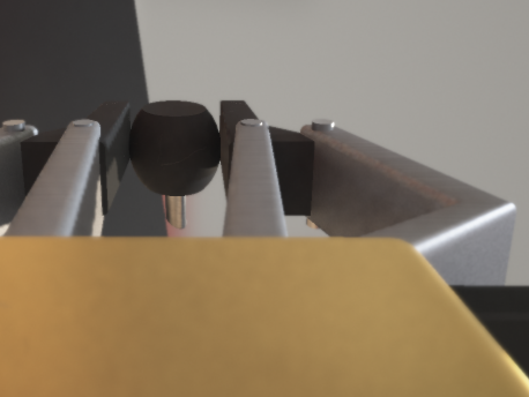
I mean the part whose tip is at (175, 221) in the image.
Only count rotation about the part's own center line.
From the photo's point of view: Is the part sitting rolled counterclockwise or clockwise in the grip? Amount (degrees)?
24.3 degrees counterclockwise
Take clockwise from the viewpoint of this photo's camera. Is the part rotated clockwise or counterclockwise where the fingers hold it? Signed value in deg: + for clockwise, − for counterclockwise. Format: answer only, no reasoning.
-24.3
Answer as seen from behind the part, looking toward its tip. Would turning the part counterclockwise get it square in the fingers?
no
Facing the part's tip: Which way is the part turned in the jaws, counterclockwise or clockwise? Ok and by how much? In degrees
24.3 degrees clockwise
